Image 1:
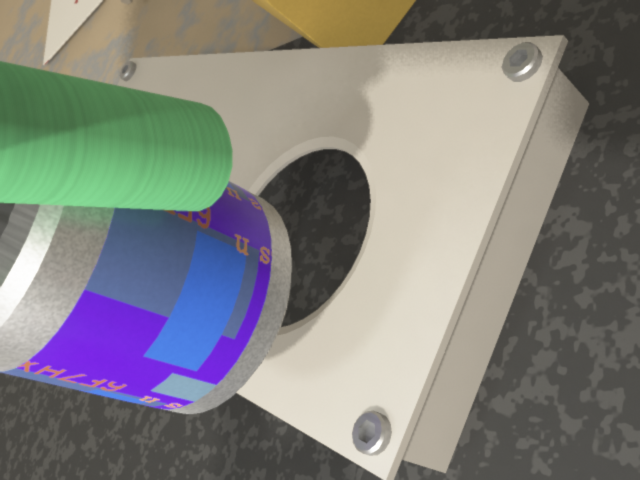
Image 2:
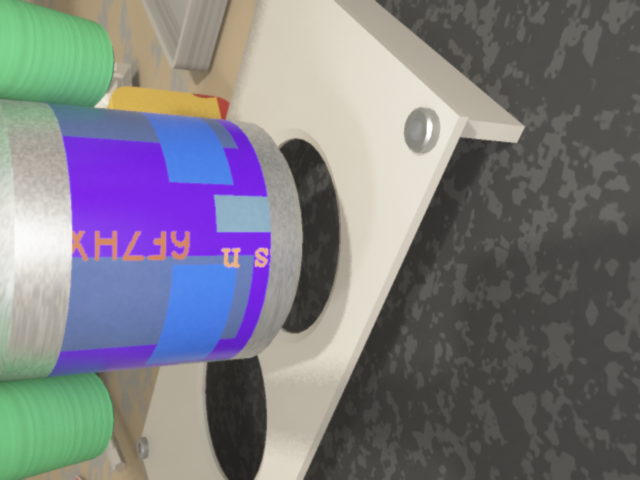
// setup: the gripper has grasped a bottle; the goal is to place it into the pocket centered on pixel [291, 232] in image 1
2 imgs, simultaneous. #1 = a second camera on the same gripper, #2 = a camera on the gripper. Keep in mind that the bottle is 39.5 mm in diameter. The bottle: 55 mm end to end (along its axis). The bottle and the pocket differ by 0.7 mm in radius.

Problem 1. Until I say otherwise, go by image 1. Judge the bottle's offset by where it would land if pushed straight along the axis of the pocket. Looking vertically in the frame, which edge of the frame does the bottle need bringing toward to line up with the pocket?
The top edge
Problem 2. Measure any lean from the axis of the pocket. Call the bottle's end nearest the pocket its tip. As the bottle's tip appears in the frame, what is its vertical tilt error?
Tip tilted up
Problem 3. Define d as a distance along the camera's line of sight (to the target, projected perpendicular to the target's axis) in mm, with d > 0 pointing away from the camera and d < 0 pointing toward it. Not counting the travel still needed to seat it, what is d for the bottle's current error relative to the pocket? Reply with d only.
-14
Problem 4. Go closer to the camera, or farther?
Farther.
